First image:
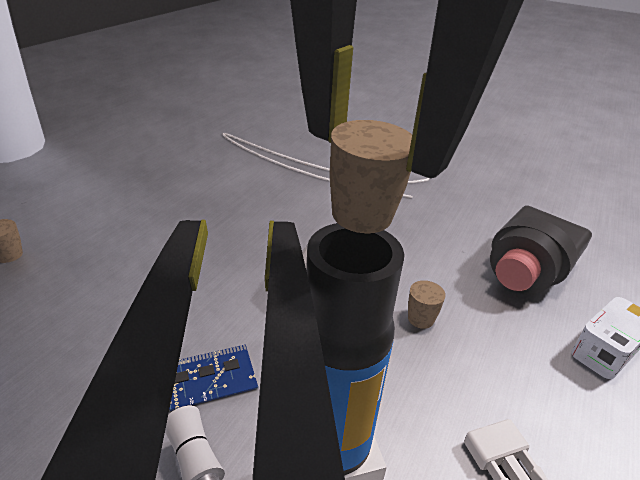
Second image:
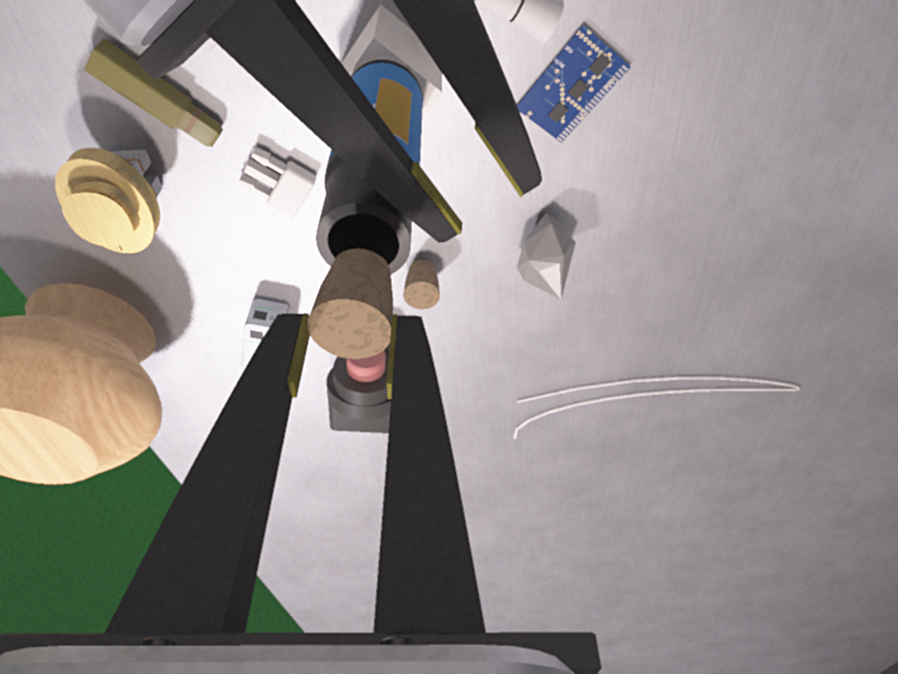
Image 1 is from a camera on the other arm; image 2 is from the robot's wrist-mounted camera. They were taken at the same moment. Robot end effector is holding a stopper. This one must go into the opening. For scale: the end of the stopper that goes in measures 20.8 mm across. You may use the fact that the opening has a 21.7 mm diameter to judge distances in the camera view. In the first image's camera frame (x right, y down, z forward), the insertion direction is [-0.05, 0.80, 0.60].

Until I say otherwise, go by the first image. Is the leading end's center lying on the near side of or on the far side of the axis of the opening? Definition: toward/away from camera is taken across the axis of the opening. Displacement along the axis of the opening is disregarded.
Far side
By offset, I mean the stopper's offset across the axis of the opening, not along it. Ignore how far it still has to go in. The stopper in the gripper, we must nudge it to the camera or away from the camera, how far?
To the camera, 1.7 mm.
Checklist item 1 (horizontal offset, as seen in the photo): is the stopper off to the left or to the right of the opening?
Right
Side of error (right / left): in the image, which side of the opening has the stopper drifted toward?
Right
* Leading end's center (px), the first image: [362, 214]
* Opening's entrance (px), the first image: [355, 249]
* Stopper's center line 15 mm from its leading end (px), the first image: [369, 168]
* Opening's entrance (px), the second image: [363, 243]
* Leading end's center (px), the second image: [361, 272]
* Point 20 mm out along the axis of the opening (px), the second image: [357, 287]
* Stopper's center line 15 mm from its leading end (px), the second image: [354, 307]
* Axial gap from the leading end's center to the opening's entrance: 11.3 mm
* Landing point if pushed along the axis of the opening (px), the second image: [364, 248]
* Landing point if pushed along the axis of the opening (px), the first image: [358, 246]
